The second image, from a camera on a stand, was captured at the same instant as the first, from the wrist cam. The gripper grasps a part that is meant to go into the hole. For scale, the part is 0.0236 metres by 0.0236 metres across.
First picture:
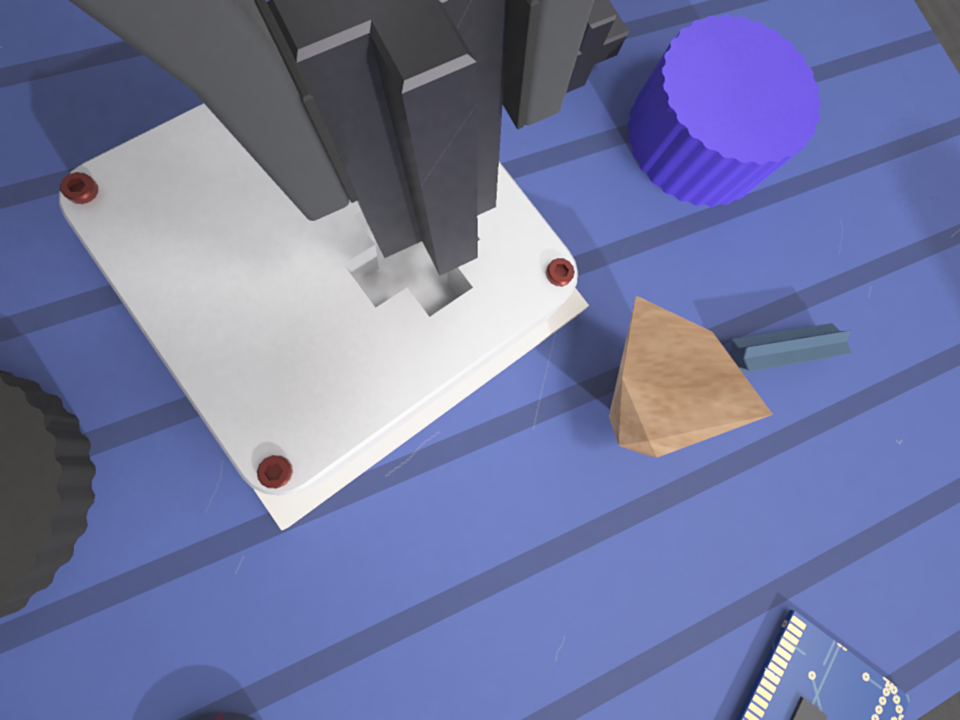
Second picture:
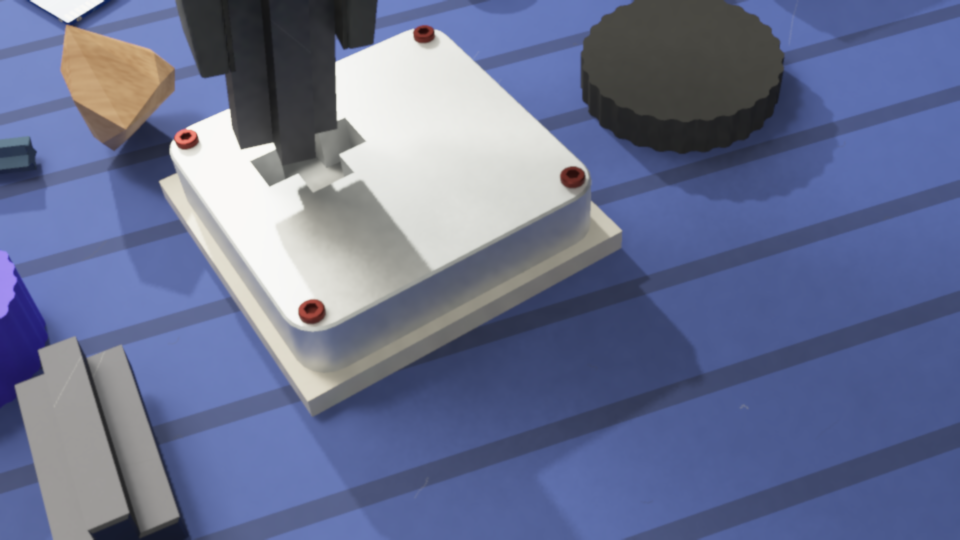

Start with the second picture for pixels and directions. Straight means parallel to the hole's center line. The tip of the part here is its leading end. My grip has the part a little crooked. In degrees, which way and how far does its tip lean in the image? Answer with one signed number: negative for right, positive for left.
7°
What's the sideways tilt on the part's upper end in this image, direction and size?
Right, 7°
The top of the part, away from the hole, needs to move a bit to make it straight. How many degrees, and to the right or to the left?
7° to the left
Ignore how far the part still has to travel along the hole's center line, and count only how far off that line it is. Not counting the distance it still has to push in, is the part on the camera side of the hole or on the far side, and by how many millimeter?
On the camera side, 1.9 mm.
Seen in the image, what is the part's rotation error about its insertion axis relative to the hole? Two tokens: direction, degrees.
clockwise 11
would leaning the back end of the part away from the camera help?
yes
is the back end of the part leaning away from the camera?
no
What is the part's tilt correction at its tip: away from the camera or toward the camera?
The tip needs 3° toward the camera.
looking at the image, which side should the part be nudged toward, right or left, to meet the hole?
right
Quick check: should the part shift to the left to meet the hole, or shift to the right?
It should shift to the right.
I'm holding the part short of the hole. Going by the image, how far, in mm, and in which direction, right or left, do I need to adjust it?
4.2 mm, right
